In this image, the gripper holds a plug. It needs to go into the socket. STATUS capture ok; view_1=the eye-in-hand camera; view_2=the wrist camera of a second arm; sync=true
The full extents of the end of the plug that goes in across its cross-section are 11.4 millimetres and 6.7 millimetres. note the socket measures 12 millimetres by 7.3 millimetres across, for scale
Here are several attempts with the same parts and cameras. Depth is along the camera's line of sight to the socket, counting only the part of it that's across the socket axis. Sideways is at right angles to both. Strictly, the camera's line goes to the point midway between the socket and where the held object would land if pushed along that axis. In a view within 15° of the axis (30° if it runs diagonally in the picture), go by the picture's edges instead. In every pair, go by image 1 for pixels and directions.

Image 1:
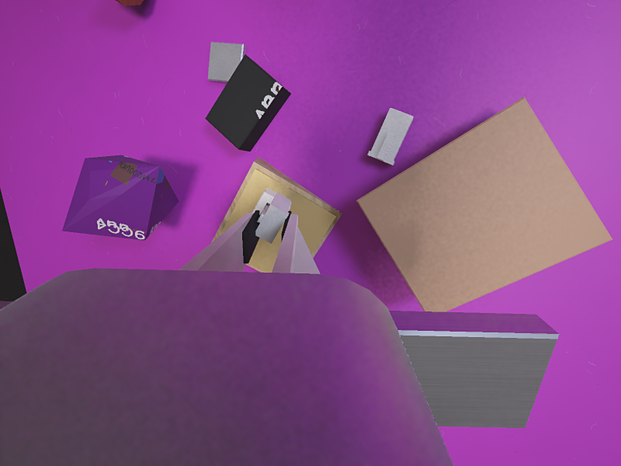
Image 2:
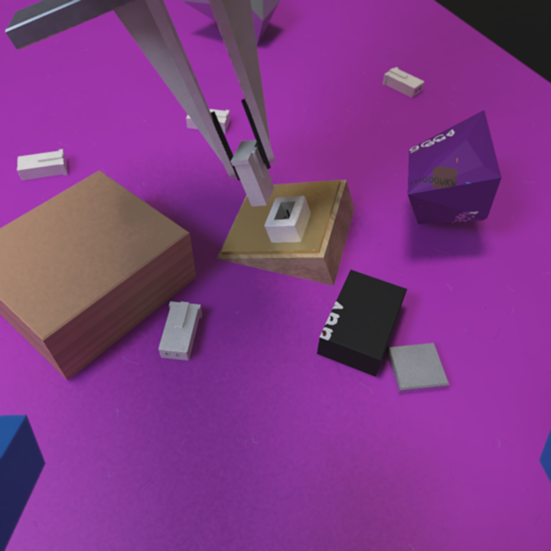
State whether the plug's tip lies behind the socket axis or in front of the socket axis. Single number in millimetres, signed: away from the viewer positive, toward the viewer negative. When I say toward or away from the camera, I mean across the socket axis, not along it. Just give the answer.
-11.2
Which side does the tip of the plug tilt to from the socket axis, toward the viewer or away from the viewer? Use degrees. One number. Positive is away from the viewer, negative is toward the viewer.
0
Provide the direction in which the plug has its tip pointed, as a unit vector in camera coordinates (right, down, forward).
[0.00, -0.34, 0.94]

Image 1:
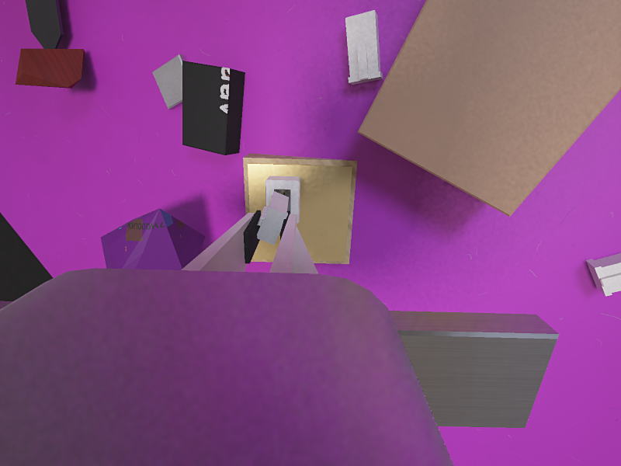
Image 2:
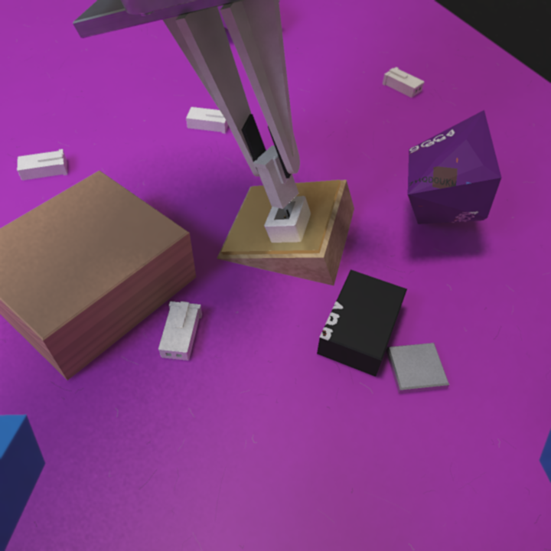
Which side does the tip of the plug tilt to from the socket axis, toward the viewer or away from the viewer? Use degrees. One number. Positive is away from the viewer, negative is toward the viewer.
-2
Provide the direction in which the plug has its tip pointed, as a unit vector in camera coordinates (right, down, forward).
[-0.03, -0.40, 0.92]

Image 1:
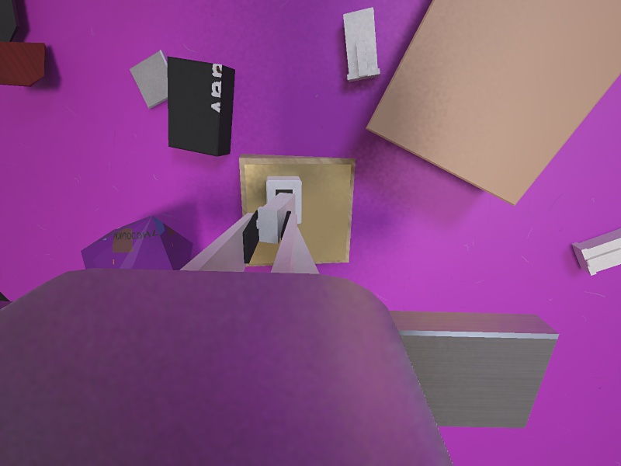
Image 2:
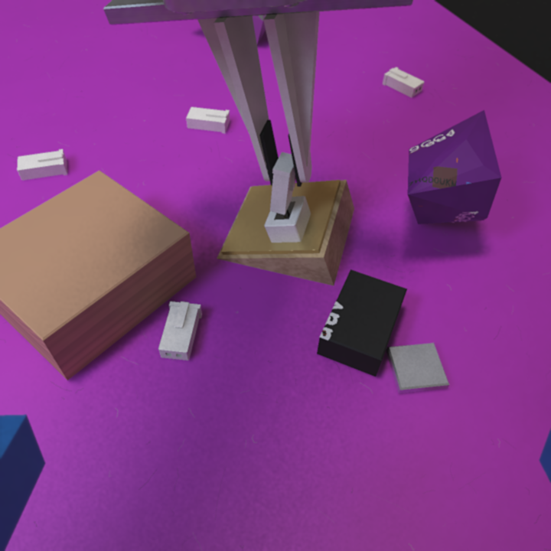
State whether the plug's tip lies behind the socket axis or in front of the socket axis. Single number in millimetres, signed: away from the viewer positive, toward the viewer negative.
0.9
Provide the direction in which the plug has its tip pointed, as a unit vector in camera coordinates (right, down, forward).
[0.24, -0.39, 0.89]
